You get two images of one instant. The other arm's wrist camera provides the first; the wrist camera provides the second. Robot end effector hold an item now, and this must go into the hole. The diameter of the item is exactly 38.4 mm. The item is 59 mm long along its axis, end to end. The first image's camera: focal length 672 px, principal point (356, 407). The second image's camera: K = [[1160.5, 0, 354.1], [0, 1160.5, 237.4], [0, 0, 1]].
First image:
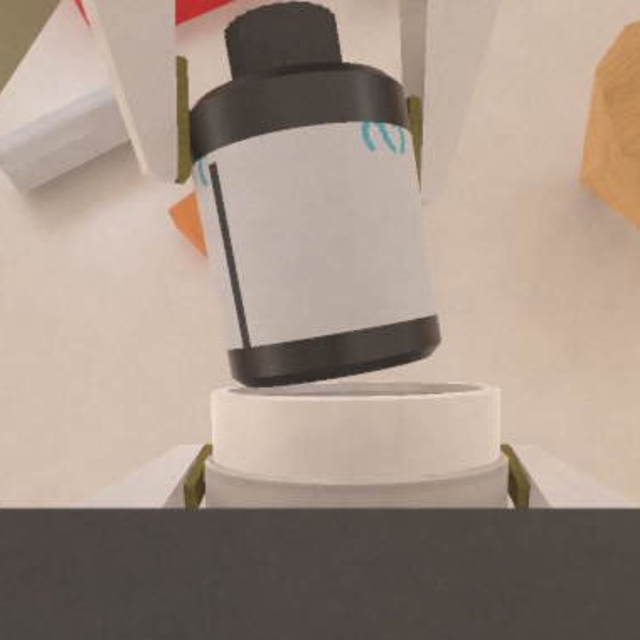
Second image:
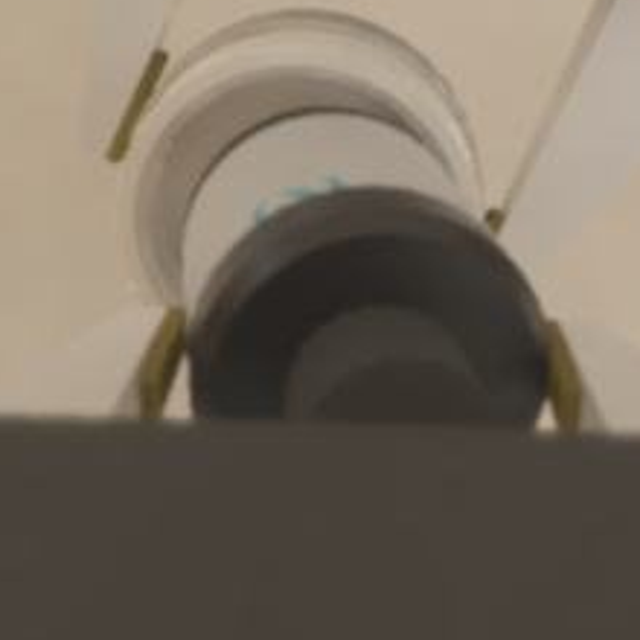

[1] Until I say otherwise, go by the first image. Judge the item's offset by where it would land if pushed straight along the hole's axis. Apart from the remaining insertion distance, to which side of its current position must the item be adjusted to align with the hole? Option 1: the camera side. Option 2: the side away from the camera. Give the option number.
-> 2
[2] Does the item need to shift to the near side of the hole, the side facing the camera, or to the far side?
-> far
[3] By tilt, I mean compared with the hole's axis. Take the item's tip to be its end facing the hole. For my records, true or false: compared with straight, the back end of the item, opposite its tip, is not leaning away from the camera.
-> True
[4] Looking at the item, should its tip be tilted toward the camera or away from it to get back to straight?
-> toward
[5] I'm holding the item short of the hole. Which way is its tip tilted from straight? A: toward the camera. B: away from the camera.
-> B
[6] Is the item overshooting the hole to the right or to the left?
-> left
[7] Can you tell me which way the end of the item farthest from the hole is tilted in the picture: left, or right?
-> Left
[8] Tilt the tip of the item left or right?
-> Left
